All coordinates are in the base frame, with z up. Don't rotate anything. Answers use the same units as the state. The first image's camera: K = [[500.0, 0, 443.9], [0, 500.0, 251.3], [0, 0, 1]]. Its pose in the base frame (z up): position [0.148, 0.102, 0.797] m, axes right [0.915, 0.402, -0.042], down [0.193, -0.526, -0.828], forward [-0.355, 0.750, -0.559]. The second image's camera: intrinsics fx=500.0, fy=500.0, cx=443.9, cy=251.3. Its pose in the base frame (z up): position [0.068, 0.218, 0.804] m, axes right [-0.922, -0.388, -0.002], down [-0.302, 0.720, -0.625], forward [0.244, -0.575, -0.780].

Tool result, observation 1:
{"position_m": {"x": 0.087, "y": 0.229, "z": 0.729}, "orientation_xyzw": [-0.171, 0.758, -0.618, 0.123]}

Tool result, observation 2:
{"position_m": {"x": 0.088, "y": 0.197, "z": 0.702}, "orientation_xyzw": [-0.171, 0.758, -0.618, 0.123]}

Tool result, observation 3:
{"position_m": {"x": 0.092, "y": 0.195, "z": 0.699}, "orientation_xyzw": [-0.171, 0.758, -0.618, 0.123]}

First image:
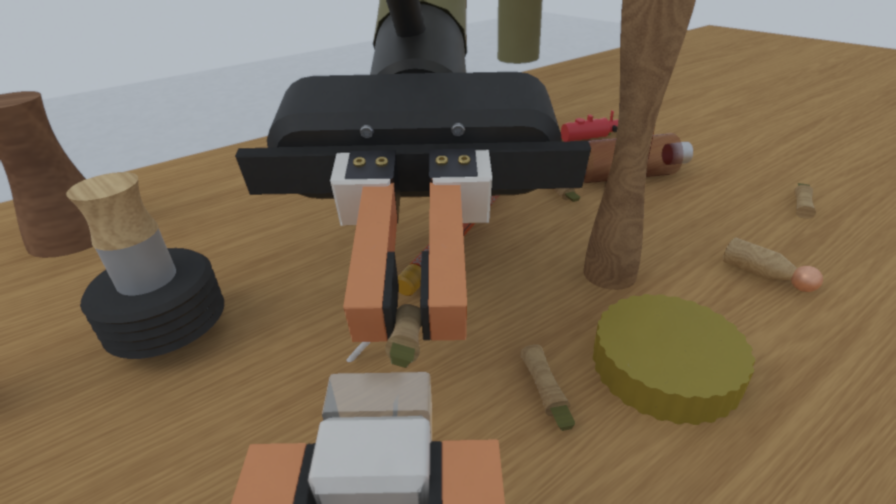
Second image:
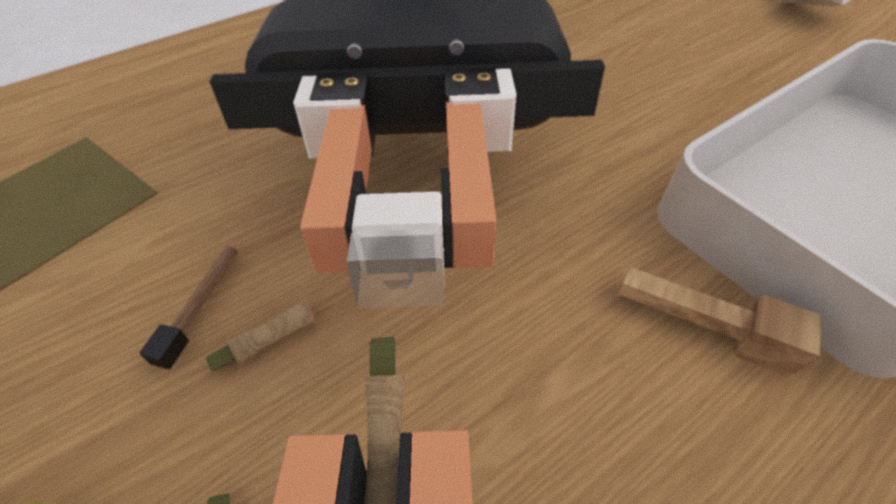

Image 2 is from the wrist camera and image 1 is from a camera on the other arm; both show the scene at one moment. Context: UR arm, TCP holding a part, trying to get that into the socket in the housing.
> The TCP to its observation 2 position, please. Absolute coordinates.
{"x": 0.088, "y": 0.197, "z": 0.702}
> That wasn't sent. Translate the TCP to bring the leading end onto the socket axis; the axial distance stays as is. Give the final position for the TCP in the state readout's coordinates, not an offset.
{"x": 0.090, "y": 0.194, "z": 0.702}
